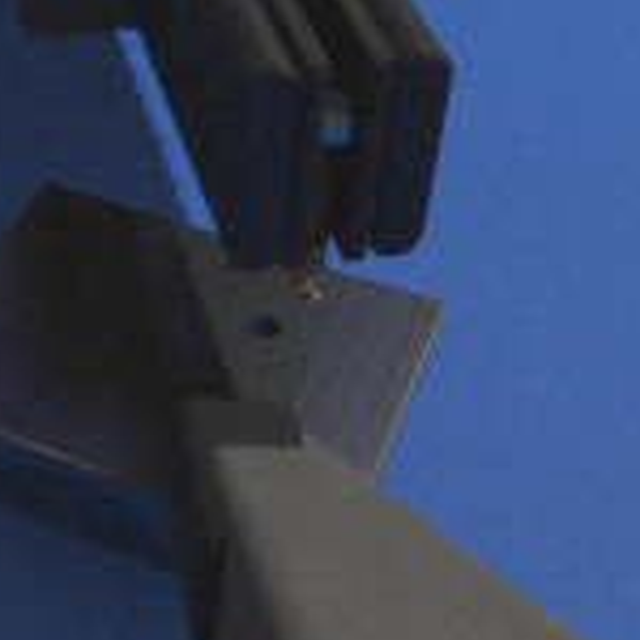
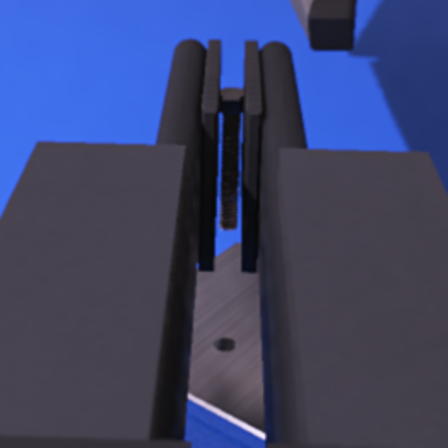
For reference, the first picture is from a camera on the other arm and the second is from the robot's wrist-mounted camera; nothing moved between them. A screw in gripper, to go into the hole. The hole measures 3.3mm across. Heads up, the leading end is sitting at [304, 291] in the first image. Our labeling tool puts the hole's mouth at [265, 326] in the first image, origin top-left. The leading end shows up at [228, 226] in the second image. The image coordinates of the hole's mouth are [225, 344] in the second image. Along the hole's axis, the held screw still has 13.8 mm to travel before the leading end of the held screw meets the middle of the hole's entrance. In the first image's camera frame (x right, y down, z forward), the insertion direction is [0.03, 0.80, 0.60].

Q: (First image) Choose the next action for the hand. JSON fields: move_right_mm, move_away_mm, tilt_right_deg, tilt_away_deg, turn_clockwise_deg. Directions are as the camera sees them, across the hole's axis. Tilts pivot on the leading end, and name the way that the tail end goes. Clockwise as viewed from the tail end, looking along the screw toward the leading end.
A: {"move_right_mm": -3.4, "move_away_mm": 9.0, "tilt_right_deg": 0, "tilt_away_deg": 0, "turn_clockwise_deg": 0}
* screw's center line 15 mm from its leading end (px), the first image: [320, 167]
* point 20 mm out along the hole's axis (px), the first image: [281, 178]
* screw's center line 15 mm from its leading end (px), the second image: [230, 136]
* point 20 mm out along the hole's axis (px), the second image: [228, 221]
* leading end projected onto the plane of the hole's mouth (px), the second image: [226, 306]
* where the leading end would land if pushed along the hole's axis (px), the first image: [292, 393]
